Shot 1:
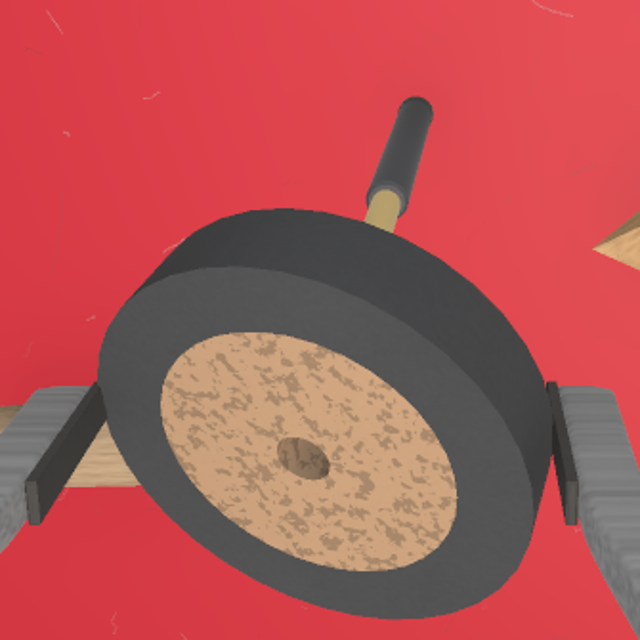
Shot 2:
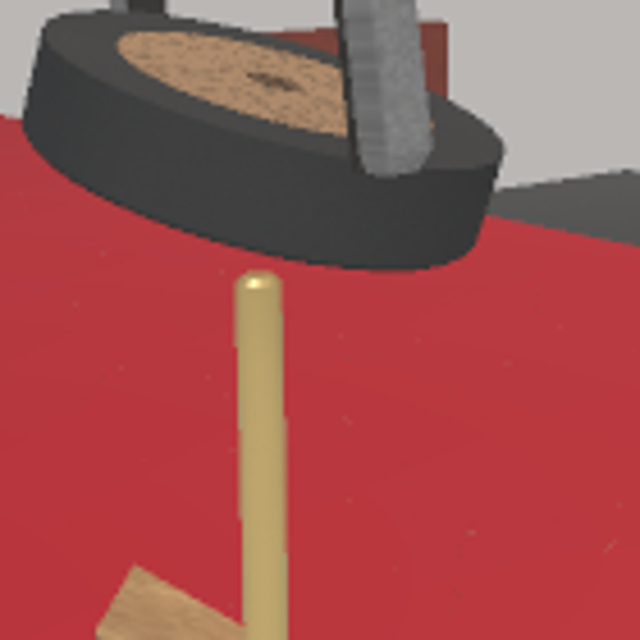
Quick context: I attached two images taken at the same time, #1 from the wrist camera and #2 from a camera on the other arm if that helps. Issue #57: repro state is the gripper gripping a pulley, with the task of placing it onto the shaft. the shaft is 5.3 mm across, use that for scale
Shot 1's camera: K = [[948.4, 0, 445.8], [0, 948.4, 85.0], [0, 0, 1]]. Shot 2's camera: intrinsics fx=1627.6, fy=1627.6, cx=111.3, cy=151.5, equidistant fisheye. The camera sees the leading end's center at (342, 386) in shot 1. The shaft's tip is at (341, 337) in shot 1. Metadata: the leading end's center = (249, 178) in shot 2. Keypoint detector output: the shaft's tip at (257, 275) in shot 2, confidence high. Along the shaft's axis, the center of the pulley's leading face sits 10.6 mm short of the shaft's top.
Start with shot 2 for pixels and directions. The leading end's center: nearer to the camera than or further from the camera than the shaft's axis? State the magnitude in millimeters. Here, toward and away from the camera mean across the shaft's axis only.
1.9 mm further

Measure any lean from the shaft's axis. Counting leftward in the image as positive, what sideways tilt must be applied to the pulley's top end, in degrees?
16°

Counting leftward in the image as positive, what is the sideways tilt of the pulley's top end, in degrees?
-16°

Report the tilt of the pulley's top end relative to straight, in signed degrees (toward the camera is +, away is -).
+7°

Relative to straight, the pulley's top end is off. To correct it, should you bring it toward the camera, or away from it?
away
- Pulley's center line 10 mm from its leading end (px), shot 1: (308, 449)
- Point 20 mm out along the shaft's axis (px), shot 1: (311, 430)
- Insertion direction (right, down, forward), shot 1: [0.07, -0.27, 0.96]
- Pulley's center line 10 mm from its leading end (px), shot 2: (272, 93)
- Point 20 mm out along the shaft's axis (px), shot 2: (252, 96)
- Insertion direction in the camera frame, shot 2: [0.04, 0.99, 0.13]
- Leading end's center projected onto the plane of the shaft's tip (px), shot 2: (252, 271)
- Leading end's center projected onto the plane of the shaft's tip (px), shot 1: (356, 340)

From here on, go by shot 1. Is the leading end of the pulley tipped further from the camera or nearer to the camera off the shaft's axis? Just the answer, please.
Nearer
